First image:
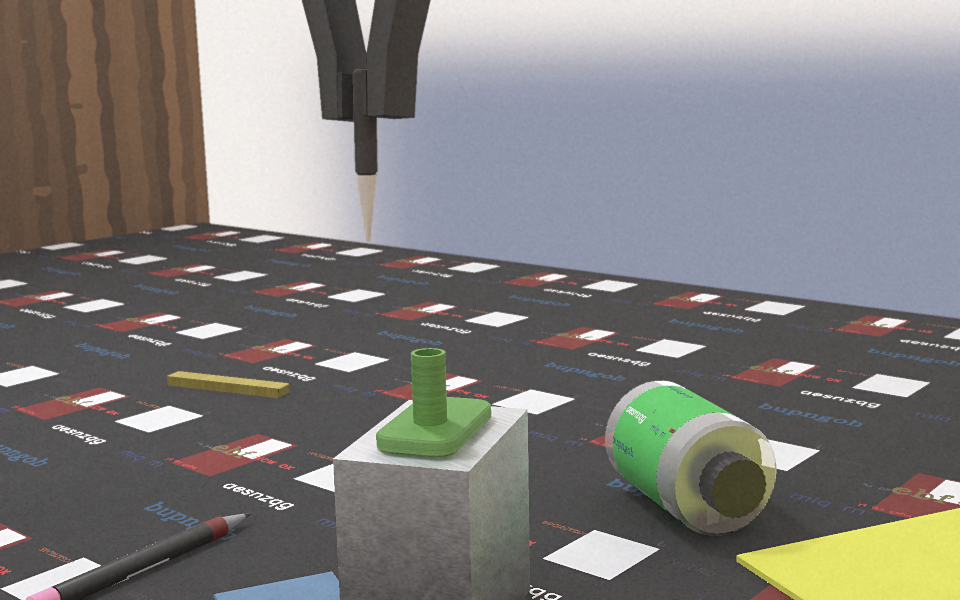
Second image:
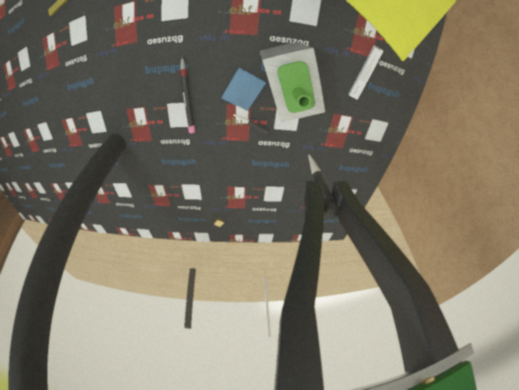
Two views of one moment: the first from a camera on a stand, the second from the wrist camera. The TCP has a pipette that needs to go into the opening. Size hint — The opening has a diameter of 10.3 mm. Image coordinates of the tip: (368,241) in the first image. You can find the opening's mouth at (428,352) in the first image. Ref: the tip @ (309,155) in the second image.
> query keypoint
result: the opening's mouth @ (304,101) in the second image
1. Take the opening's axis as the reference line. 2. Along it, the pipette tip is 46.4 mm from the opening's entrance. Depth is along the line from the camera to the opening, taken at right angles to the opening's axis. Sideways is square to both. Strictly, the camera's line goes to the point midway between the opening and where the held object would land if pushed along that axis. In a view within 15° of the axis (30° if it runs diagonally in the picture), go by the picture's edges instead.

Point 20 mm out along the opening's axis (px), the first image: (426,300)
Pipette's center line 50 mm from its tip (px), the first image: (364,97)
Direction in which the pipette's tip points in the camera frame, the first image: [0.00, 0.98, 0.22]
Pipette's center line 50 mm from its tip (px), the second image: (327,200)
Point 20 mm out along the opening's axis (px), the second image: (309,109)
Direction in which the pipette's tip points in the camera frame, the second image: [-0.09, -0.70, 0.70]
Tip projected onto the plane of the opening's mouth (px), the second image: (298,128)
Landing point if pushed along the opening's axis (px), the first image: (373,369)
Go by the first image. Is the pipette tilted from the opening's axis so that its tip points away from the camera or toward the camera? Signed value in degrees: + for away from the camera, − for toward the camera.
1
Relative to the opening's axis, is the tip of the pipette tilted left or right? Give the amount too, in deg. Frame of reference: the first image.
Left, 1 deg
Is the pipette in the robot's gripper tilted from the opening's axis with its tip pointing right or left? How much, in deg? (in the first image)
Left, 1 deg
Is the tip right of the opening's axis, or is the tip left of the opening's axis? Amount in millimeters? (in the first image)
Left, 20 mm
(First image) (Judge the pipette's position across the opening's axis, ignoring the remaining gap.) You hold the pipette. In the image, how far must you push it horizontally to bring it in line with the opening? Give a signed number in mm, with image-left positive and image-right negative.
-20 mm
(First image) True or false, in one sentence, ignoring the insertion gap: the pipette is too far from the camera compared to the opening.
False, it is not too far from the camera.
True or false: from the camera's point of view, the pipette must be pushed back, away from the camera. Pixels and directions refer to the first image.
True
